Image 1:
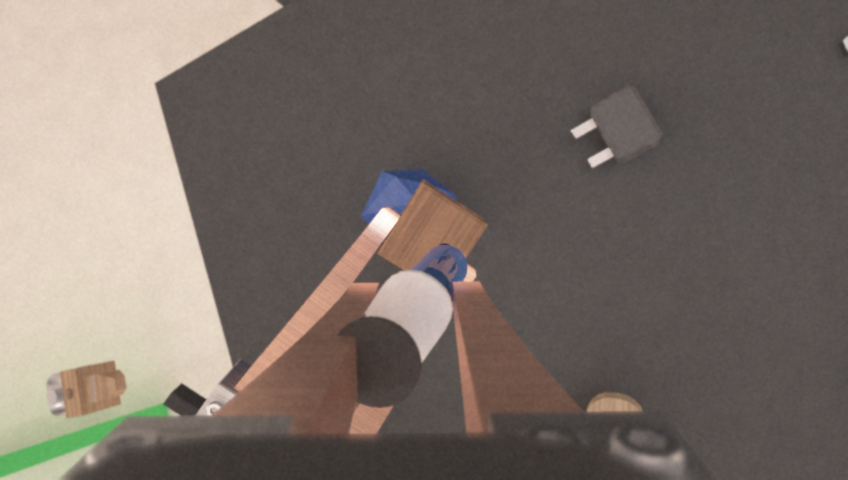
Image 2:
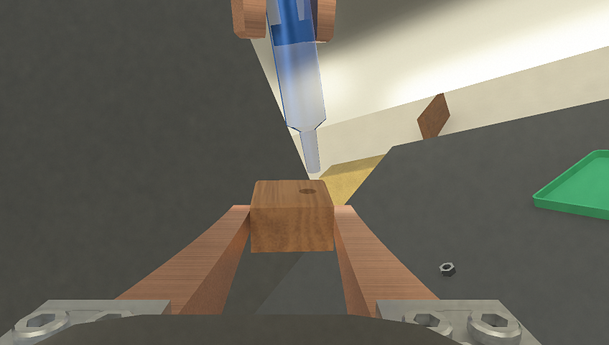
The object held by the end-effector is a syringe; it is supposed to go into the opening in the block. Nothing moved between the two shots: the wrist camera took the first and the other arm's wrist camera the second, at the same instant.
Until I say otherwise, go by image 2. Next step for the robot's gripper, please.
Tilt the syringe's back end 9° right and 7° farther from the camera, pivoting on its tip. Shift the syringe 2.1 mm left and 2.5 mm closer to the camera. Then slide it straight in.
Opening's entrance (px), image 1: x=444, y=251
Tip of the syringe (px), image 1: x=454, y=254
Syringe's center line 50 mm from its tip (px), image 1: x=422, y=297
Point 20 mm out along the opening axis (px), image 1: x=446, y=265
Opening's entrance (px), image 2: x=307, y=191
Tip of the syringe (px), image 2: x=313, y=170
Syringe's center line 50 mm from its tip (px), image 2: x=290, y=20
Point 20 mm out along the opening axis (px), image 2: x=308, y=134
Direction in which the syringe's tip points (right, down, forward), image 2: [0.16, 0.92, 0.36]
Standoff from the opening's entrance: 6.7 mm
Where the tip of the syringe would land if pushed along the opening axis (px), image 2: x=313, y=189
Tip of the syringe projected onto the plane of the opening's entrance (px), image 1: x=453, y=250
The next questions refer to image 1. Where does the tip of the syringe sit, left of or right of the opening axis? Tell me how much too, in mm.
Right, 3.2 mm
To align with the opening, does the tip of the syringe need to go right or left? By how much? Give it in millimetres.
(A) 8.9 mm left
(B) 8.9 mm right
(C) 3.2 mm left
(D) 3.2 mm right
C
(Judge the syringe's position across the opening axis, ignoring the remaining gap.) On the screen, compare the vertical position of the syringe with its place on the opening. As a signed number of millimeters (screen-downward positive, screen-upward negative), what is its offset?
-0.7 mm
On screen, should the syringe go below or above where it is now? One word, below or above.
below
